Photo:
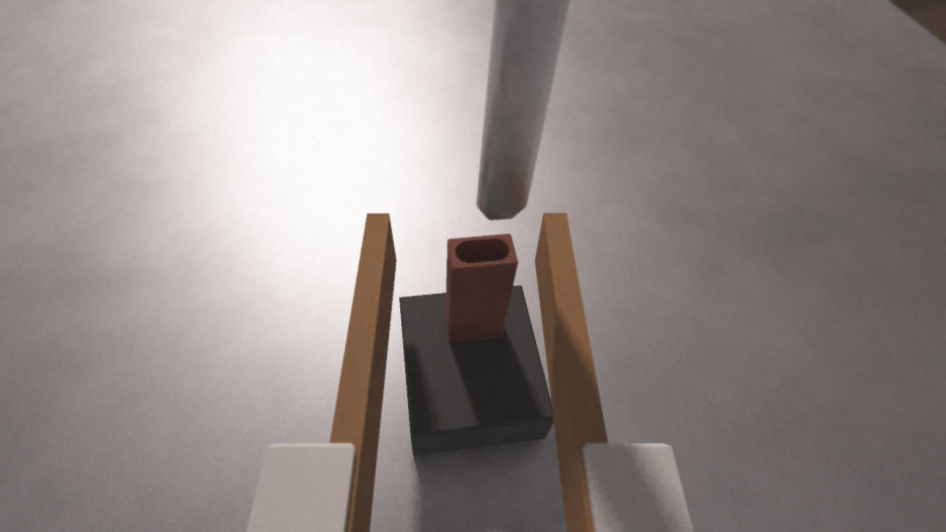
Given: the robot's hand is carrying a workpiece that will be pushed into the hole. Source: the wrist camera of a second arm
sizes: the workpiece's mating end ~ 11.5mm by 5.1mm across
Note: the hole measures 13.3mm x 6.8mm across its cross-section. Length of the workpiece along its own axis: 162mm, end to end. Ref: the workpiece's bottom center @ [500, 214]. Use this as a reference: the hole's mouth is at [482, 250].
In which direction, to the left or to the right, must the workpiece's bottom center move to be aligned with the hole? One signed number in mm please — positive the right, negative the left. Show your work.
Bottom at [500, 214], hole at [482, 250]
Gap along the axis ≈ 10.6 mm
Pushed straight in, it lands at [495, 243]
Its miss has a component of 12.2 px to the right
Scale that way ≈ 4.11 px/mm
Offset = 12.2 / 4.11 = 3.0 mm
Final answer: -3.0
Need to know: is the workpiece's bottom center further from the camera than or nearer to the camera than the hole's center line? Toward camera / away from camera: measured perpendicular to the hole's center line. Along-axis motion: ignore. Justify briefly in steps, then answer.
Bottom at [500, 214], hole at [482, 250]
Gap along the axis ≈ 10.6 mm
Pushed straight in, it lands at [495, 243]
Its miss has a component of 8.9 px further from the camera
Scale that way ≈ 3.23 px/mm
Offset = 8.9 / 3.23 = 2.8 mm
Final answer: further
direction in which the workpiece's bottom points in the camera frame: [-0.04, 0.59, 0.81]
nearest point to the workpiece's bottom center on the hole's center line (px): [485, 222]
